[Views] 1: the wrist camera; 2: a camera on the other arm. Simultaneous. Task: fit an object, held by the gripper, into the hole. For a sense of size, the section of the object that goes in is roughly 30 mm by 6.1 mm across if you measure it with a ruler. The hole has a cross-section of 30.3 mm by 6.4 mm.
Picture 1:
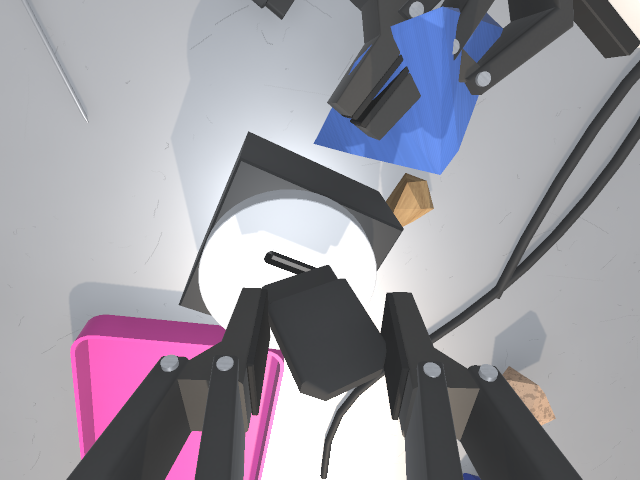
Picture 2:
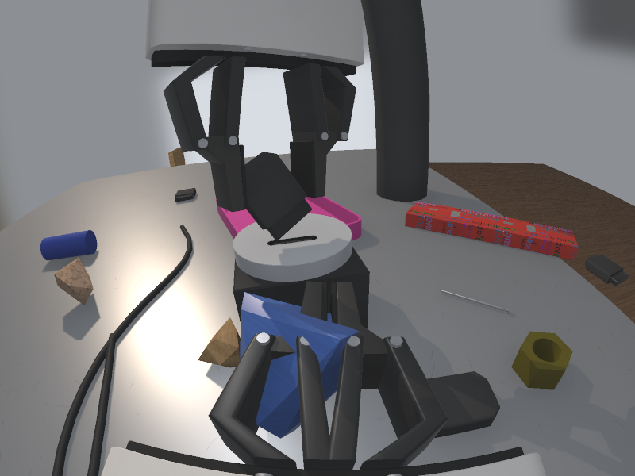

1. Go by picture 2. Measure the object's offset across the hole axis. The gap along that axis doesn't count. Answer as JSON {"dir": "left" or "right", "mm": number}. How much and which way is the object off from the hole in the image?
{"dir": "right", "mm": 2.1}

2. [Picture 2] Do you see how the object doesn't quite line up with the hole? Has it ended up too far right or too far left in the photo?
It's ended up too far right.

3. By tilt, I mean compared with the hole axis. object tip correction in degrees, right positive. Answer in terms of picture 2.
-31

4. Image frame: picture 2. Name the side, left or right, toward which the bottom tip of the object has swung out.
right

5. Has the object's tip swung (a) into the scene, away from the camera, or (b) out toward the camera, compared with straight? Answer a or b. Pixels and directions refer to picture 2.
b
